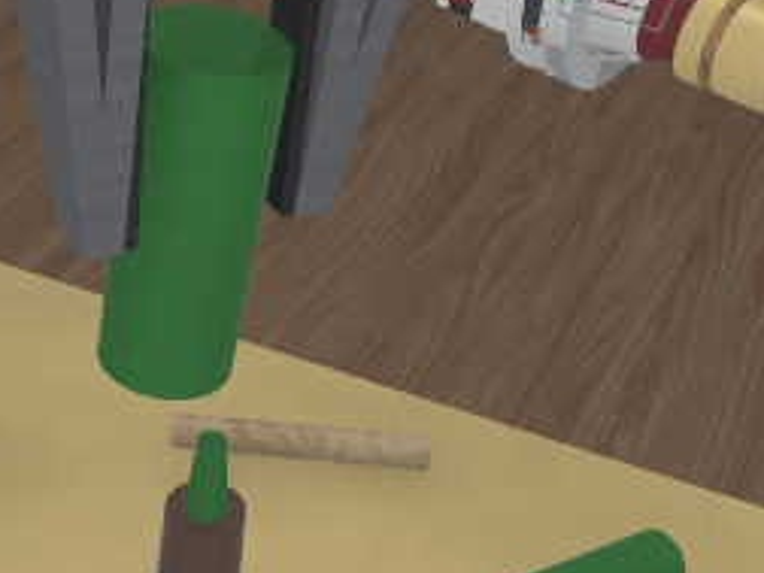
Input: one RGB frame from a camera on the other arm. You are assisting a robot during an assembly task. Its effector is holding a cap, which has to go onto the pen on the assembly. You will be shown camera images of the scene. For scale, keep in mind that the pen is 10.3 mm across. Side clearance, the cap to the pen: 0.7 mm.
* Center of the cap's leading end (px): (164, 361)
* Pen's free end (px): (212, 439)
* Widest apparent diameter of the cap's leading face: 136 px
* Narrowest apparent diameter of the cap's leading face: 78 px
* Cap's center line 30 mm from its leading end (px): (208, 83)
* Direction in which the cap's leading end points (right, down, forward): [-0.14, 0.70, 0.70]
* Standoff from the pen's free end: 10 mm
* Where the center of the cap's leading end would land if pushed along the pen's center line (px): (159, 433)
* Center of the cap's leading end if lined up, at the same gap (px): (220, 367)

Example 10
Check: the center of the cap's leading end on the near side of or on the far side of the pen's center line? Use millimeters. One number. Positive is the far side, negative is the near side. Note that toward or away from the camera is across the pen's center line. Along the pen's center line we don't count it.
0

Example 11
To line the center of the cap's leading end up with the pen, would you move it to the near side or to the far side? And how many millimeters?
0 mm

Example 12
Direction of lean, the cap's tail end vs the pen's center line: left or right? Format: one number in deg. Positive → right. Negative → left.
4

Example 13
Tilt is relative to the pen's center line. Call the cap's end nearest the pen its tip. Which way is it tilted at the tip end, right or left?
left
